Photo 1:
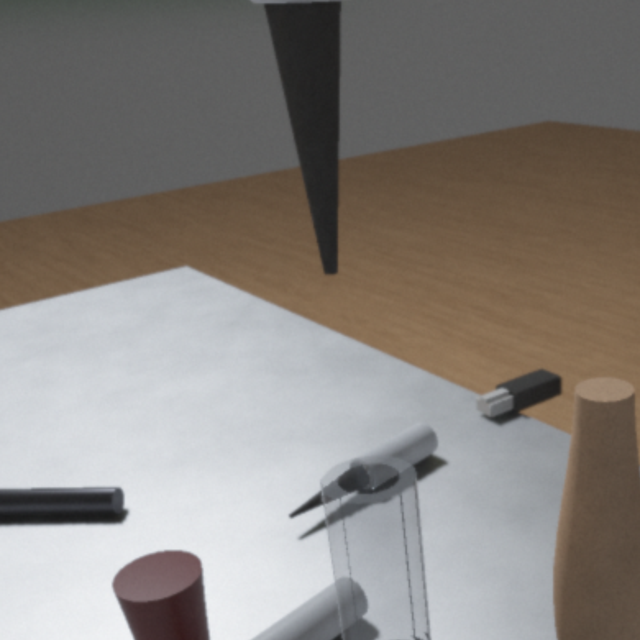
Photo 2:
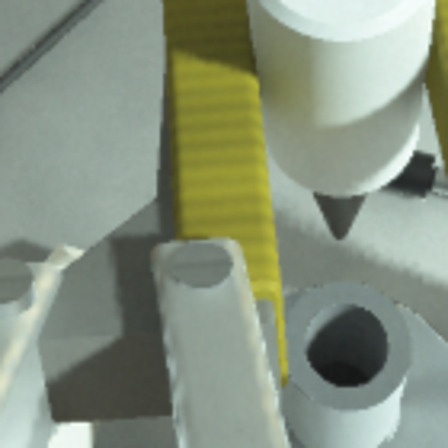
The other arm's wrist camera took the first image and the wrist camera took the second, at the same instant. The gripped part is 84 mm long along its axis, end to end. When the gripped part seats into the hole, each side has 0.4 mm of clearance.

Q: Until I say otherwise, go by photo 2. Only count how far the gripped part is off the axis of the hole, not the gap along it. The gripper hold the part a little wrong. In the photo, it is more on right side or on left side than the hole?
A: Left side

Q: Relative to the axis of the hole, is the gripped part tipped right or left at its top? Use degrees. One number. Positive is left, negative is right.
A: 1.3

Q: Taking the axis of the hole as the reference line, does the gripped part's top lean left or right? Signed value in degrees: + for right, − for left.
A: -1.3

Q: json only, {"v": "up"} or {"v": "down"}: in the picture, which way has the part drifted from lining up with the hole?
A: {"v": "up"}
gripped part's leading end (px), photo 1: [330, 273]
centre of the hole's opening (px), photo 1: [368, 478]
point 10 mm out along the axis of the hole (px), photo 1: [363, 430]
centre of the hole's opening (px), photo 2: [346, 345]
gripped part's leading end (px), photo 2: [339, 230]
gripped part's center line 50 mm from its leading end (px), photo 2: [340, 90]
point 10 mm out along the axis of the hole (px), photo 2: [348, 329]
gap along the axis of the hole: 0.041 m
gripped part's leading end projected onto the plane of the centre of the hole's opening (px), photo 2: [332, 310]
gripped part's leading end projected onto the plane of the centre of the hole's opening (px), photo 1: [357, 492]
